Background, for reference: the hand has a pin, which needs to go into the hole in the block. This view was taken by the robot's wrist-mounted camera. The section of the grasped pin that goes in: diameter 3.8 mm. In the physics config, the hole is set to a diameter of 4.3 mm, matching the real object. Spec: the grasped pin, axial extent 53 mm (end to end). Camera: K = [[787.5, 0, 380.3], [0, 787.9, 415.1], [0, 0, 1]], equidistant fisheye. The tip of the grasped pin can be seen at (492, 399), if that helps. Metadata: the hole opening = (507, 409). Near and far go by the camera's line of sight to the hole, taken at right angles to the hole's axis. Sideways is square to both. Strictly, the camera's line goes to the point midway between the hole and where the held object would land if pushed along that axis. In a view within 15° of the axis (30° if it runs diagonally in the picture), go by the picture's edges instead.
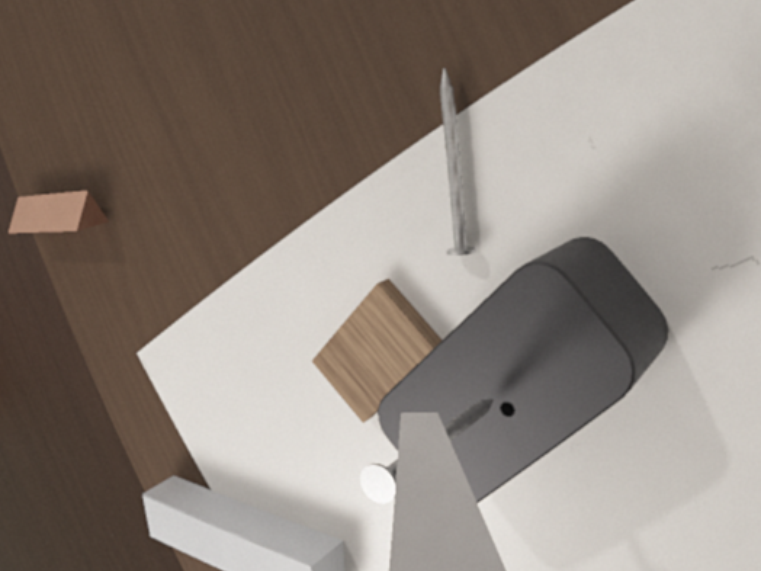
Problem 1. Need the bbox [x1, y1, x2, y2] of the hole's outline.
[499, 401, 515, 417]
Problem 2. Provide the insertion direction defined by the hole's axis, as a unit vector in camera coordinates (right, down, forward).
[0.55, -0.37, 0.75]
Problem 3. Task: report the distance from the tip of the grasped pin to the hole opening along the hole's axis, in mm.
1.2 mm
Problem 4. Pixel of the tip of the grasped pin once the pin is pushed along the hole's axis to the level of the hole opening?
(494, 398)
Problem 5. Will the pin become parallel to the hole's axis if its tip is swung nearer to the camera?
Yes
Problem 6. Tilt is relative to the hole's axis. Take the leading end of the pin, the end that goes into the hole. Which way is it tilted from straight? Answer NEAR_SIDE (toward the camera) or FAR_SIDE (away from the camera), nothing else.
FAR_SIDE
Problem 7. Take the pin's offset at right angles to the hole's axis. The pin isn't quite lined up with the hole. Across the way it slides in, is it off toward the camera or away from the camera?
away
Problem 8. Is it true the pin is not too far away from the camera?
No
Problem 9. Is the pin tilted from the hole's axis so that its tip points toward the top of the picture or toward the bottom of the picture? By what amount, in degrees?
Down, 1 degree
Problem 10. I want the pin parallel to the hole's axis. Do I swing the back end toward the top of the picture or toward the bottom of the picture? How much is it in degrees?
Down, 1 degree
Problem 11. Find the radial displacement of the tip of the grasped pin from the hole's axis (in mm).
4.3 mm
